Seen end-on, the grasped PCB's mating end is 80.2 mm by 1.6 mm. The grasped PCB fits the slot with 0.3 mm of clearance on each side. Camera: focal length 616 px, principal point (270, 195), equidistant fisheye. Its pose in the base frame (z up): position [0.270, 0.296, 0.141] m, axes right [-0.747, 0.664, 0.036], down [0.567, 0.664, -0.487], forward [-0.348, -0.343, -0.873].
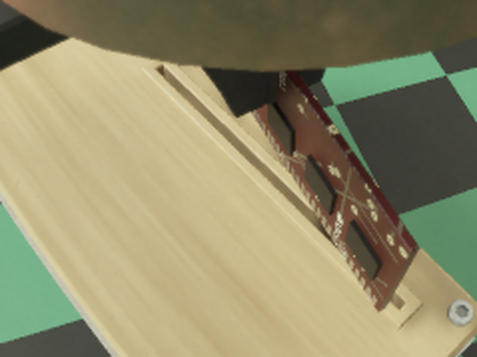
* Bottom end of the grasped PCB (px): (276, 146)
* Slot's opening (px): (268, 173)
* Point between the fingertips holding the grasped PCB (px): (274, 91)
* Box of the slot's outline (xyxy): [158, 67, 402, 305]
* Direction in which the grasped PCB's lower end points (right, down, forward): [0.01, 0.45, 0.89]
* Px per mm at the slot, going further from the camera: 3.9
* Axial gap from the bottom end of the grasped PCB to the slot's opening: 8.5 mm

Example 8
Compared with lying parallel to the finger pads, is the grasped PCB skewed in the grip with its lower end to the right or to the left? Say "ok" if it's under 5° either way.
ok

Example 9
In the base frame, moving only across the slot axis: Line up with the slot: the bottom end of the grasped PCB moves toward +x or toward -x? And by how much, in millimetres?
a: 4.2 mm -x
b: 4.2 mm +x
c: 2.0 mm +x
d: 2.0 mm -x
c

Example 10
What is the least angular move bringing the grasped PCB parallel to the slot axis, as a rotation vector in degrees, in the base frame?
[0, -3, 0]

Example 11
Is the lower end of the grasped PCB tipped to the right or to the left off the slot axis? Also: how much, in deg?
Right, 2°

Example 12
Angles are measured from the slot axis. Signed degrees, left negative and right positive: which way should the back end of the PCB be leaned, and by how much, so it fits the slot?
+2°

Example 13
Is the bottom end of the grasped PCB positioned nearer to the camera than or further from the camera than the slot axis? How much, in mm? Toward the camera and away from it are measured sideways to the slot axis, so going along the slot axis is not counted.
Further, 1.5 mm

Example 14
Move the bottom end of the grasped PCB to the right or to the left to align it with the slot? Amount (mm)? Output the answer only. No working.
Left, 1.2 mm

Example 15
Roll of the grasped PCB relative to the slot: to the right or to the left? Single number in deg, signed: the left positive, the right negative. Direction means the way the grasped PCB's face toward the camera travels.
13

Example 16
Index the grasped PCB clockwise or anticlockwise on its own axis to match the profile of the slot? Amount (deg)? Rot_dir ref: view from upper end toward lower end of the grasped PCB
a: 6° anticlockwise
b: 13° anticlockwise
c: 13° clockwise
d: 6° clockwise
b

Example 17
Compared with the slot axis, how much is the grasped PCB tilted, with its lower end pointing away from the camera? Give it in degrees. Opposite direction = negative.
2

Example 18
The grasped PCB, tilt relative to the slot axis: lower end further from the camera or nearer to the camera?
Further
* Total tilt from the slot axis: 3°
